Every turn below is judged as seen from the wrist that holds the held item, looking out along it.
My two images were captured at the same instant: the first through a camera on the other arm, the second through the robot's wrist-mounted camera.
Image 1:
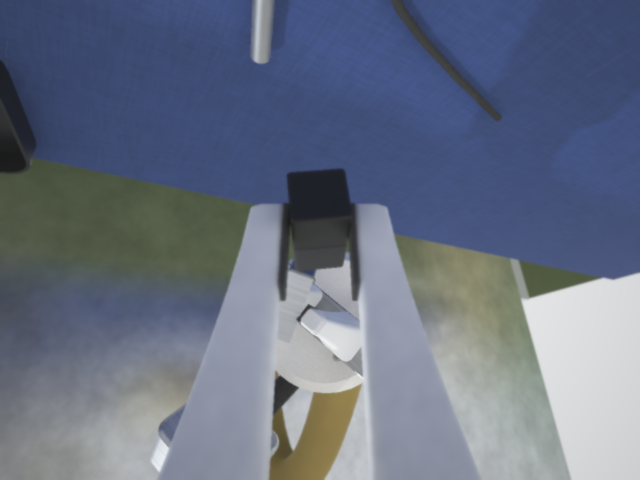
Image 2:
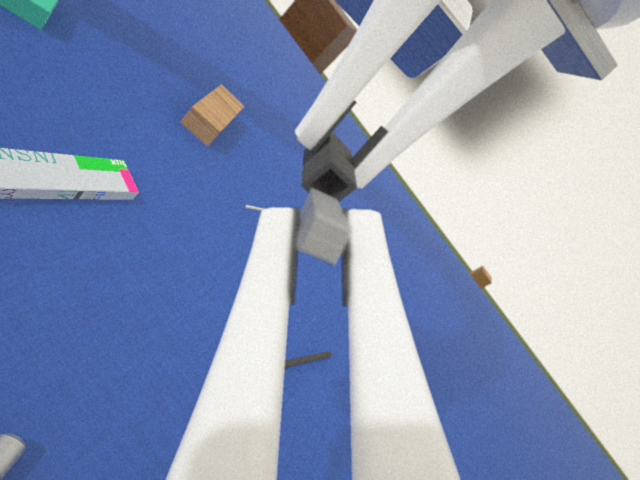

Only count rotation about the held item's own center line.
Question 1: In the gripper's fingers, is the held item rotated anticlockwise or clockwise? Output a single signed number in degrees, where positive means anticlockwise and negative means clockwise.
-24
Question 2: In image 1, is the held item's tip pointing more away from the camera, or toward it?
toward
